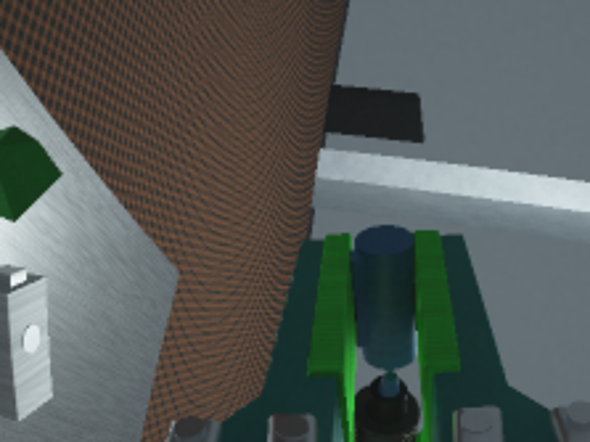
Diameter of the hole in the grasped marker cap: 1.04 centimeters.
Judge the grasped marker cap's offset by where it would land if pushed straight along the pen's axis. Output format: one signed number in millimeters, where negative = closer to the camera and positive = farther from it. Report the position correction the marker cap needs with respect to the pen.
-5

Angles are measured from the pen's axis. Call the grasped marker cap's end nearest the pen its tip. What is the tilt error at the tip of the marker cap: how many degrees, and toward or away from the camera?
8° toward the camera

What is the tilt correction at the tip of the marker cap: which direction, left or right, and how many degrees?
Left, 9°
